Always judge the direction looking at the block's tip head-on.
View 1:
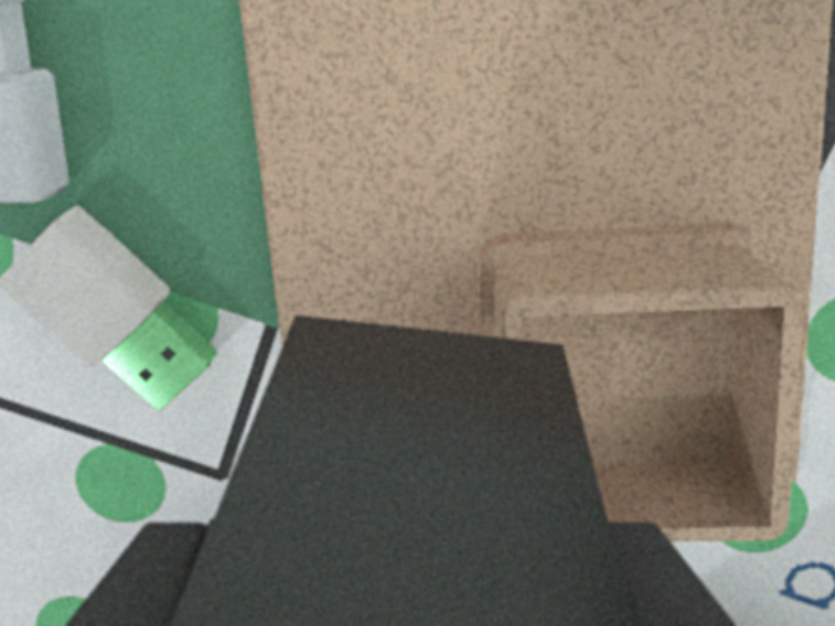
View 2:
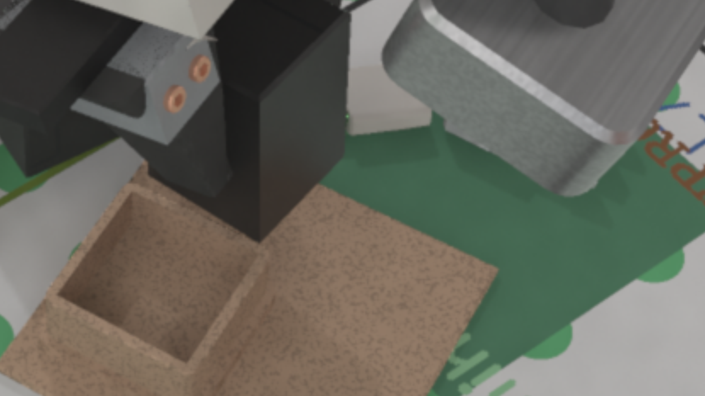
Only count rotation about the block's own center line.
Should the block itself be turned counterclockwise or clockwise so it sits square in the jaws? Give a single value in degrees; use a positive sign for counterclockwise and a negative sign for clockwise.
-5

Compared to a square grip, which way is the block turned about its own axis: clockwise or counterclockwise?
Counterclockwise
